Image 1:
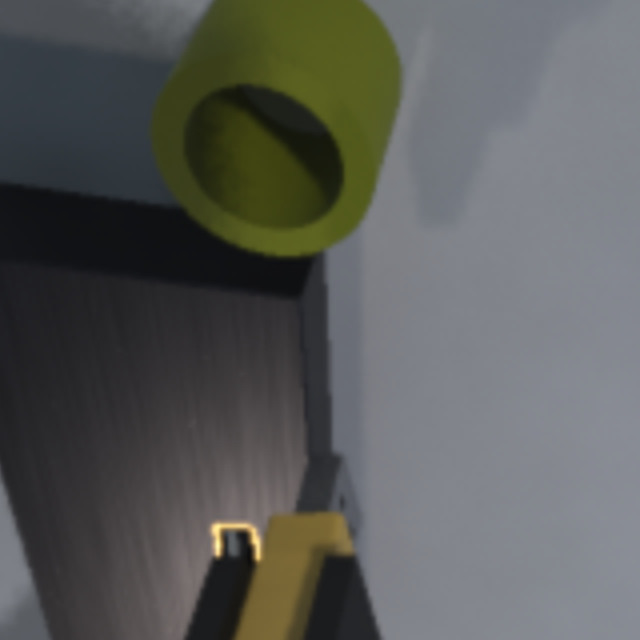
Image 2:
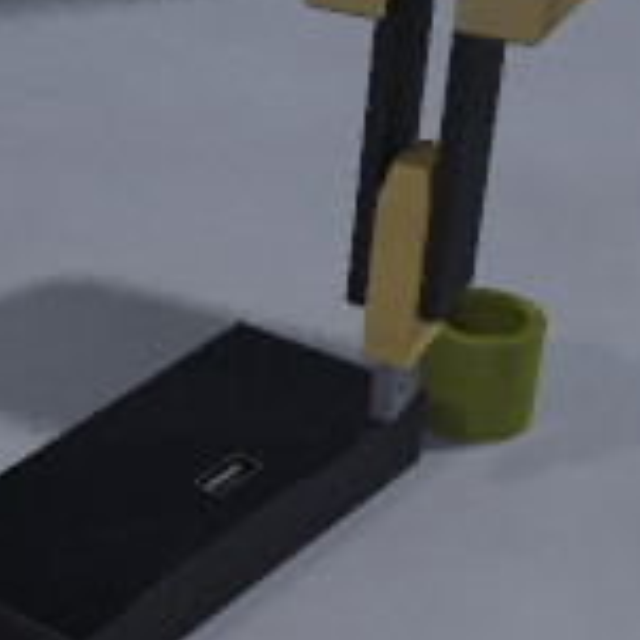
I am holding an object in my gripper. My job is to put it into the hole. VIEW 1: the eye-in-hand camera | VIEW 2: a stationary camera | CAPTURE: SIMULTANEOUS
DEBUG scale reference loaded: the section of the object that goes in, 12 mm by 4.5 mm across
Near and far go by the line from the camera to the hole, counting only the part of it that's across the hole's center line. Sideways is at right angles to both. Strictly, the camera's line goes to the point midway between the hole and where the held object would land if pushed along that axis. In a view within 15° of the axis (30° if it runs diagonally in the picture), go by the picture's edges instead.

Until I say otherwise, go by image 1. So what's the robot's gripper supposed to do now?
Turn the object 10.9 degrees clockwise, as seen from its rear end. Move the object 10 mm left and 29 mm away from the camera. Then guide it straight in.
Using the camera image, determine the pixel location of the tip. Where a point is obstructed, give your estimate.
(337, 486)
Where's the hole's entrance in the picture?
(238, 556)
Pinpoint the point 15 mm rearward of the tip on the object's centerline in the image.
(316, 572)
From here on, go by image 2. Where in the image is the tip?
(392, 404)
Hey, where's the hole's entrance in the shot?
(228, 473)
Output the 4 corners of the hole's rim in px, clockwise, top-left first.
(195, 483), (237, 454), (261, 464), (219, 493)
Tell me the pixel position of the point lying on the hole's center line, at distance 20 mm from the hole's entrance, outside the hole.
(235, 376)
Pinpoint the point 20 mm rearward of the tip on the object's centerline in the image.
(404, 305)
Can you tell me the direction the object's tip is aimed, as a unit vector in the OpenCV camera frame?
[0.05, 0.82, 0.57]
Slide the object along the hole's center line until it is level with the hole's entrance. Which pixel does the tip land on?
(387, 447)
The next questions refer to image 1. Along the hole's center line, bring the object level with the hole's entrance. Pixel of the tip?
(348, 441)
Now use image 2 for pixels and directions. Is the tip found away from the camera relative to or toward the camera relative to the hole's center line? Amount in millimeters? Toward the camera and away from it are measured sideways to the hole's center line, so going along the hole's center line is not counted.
13 mm away
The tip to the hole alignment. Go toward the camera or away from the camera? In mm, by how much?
13 mm toward
